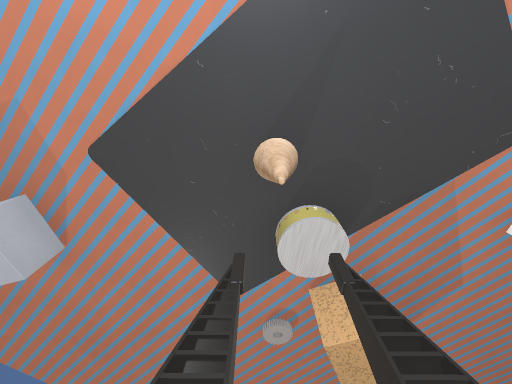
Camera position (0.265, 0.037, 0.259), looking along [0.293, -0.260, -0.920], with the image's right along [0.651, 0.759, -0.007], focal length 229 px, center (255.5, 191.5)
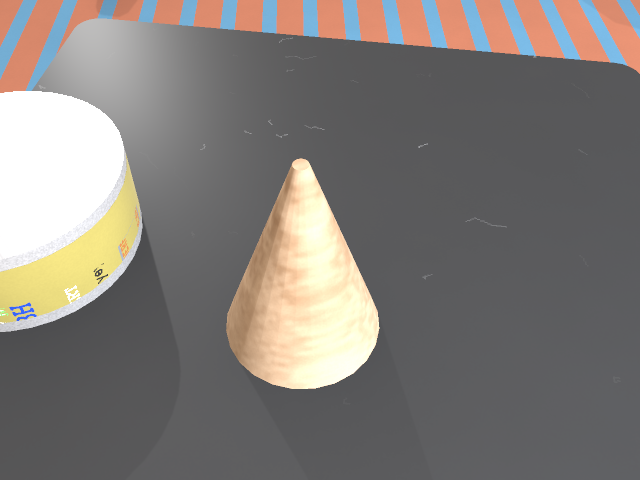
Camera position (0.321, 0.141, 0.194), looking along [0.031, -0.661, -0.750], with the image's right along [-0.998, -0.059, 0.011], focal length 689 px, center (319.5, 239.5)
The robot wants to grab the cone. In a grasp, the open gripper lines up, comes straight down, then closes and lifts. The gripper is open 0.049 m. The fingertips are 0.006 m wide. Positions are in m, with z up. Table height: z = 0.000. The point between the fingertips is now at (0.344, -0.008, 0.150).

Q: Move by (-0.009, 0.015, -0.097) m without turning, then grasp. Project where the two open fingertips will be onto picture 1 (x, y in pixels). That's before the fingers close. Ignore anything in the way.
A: (255, 176) and (307, 176)

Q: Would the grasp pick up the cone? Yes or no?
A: Yes
